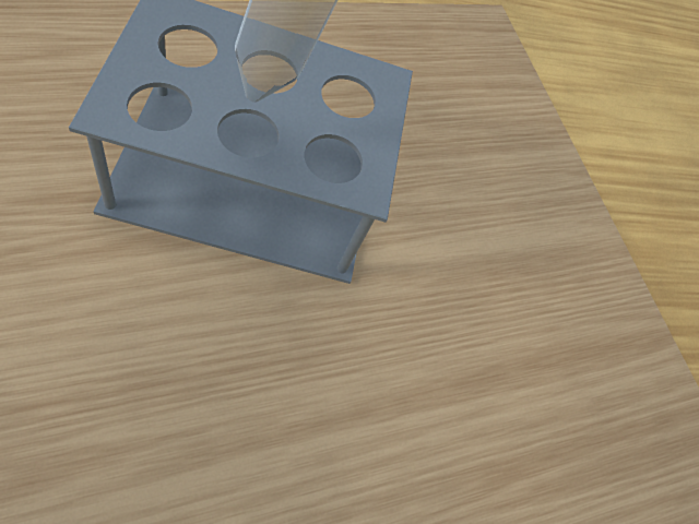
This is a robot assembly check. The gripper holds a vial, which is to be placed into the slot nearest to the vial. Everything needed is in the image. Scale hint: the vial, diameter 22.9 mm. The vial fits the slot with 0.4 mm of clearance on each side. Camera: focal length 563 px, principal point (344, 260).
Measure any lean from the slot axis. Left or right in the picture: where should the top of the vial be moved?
Left
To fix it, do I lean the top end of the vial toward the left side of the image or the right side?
Left side
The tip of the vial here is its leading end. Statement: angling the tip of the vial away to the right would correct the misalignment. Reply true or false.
true
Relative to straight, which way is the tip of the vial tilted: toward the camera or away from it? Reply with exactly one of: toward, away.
away
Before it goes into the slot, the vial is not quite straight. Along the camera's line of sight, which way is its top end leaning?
Toward the camera
